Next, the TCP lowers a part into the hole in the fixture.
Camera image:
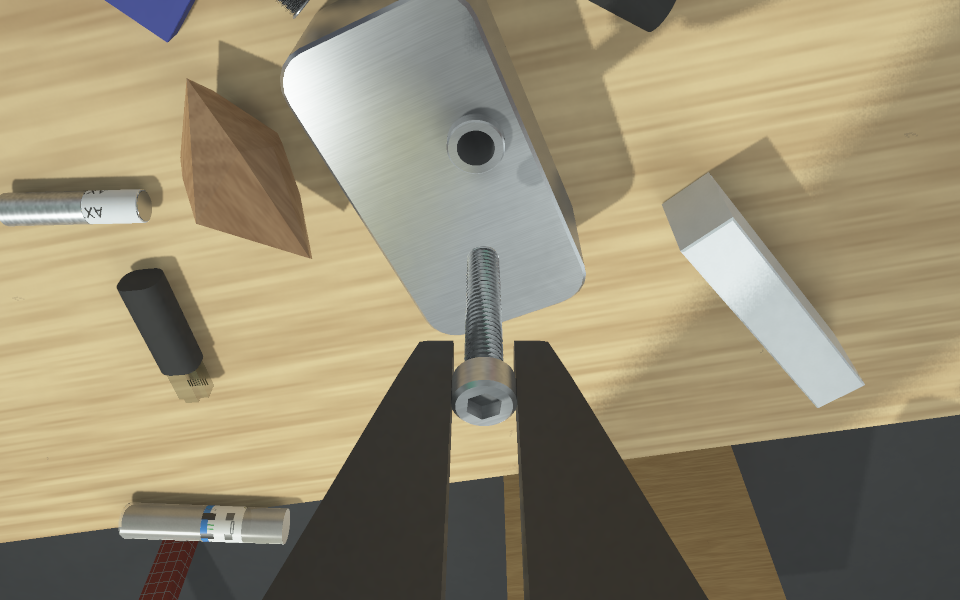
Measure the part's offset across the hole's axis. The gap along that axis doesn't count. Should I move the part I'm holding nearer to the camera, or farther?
I should move it nearer.
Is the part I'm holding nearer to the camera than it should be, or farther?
It's farther than it should be.
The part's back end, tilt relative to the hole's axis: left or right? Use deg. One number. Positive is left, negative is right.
0
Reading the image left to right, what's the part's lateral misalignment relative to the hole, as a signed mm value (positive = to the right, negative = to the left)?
+1.9 mm
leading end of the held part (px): (483, 258)
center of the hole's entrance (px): (475, 148)
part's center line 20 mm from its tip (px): (483, 310)
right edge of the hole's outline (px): (494, 148)
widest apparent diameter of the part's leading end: 32 px
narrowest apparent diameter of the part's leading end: 26 px
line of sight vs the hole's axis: 26°
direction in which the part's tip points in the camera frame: [0.00, -0.62, 0.79]
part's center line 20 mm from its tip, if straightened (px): (483, 310)
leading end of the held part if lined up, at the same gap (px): (475, 187)
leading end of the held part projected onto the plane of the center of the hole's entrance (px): (483, 216)
